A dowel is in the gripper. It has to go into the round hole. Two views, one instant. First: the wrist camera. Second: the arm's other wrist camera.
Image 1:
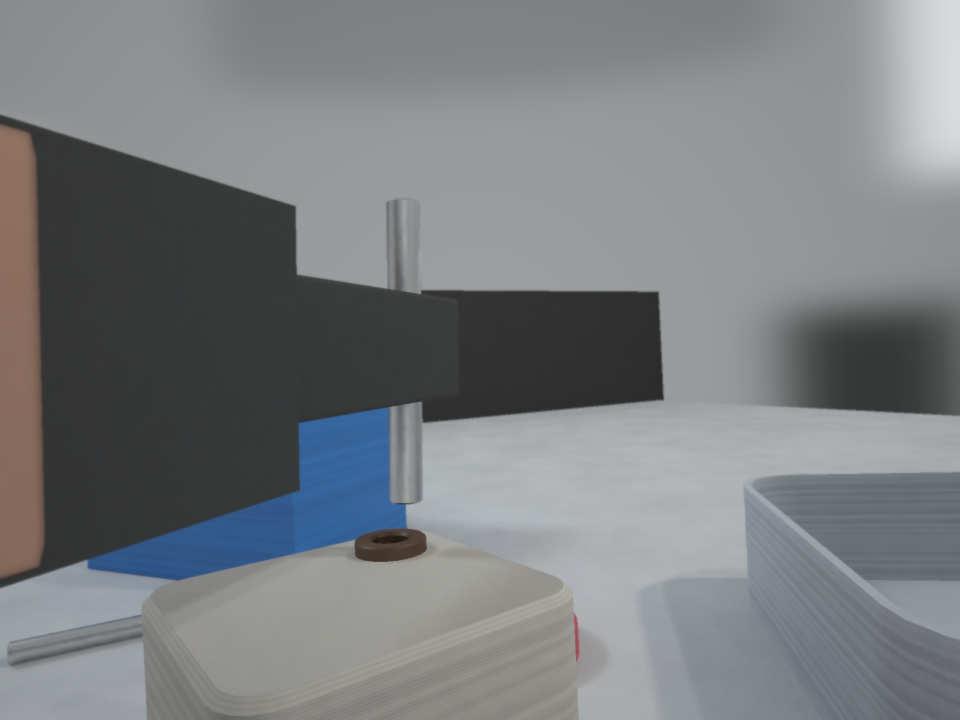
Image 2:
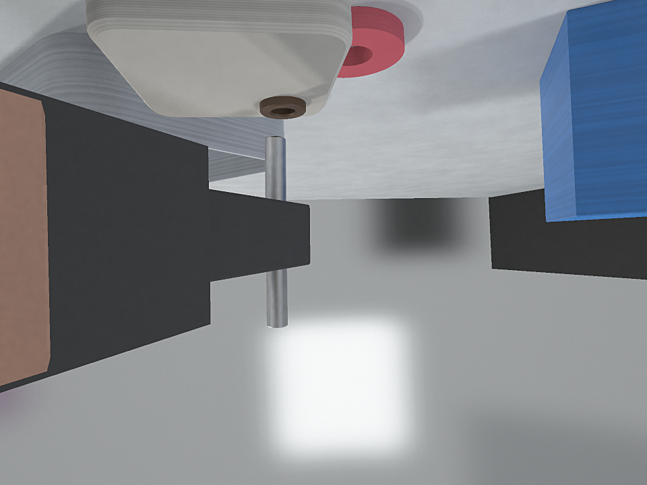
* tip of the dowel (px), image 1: [406, 500]
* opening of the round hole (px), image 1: [390, 537]
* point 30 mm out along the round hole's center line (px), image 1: [383, 404]
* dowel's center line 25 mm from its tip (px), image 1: [405, 389]
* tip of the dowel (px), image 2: [275, 138]
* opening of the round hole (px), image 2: [283, 112]
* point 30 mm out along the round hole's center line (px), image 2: [287, 198]
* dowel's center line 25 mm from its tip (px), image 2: [276, 209]
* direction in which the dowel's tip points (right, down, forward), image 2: [-0.01, -1.00, -0.02]
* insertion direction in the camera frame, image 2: [-0.05, -1.00, 0.00]
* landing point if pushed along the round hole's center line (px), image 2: [274, 115]
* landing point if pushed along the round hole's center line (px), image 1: [408, 537]
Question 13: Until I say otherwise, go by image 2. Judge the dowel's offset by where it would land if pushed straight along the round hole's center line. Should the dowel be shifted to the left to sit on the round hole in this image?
No
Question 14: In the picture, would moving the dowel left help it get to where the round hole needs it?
No
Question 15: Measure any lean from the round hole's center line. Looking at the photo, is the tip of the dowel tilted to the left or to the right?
To the right.
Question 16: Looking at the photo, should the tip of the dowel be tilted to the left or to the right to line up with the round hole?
To the left.
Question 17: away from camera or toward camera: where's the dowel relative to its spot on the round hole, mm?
away from camera, 3 mm
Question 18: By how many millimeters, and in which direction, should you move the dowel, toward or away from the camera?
3 mm toward the camera
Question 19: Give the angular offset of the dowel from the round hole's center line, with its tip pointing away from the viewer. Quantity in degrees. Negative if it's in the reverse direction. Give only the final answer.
-1.2
